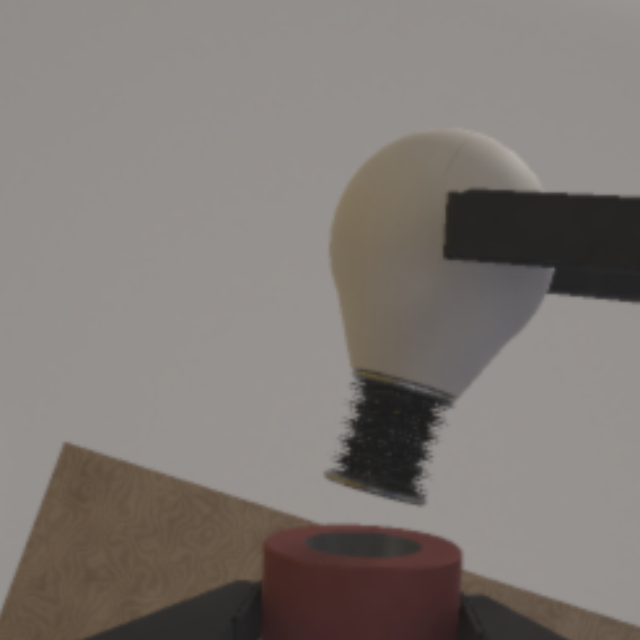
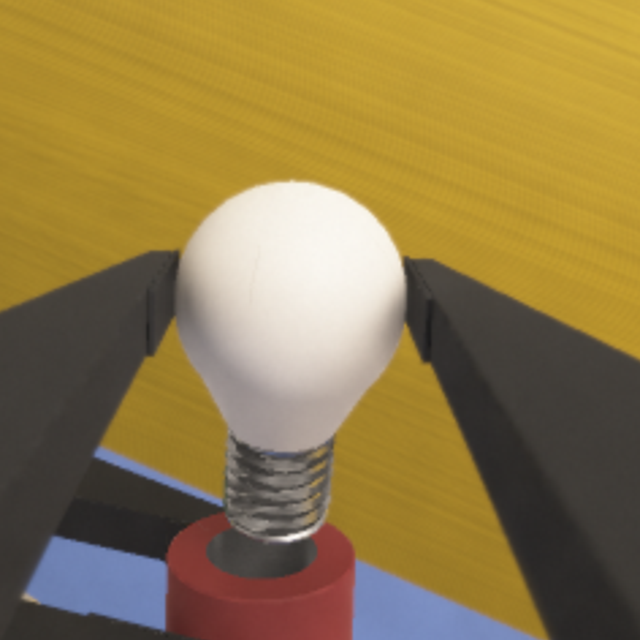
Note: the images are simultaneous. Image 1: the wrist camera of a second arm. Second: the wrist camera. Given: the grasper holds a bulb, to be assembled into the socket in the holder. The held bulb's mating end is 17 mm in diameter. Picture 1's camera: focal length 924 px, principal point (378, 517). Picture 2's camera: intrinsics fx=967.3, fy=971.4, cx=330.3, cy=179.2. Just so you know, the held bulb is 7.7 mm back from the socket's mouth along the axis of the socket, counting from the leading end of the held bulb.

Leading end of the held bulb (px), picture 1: (374, 491)
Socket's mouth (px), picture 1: (363, 543)
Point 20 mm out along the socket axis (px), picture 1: (370, 411)
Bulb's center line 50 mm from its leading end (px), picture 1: (465, 165)
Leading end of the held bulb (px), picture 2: (275, 509)
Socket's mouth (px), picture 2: (262, 549)
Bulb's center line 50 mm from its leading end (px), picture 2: (296, 217)
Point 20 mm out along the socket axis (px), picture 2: (265, 429)
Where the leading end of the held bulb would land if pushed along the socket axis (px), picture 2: (274, 555)
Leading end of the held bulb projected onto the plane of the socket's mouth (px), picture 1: (371, 540)
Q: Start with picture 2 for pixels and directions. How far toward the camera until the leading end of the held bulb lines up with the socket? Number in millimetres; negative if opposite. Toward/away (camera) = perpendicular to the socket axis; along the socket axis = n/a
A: -1.8
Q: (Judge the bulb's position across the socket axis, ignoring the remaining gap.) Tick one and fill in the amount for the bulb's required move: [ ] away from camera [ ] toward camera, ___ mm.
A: Away from camera, 1.8 mm
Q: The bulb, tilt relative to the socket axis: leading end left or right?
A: Left
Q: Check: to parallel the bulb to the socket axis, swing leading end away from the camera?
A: No
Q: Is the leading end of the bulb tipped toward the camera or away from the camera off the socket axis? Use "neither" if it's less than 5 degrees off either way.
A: Away
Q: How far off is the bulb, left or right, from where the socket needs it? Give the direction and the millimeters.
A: 2.0 mm right
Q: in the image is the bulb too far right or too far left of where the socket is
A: too far right
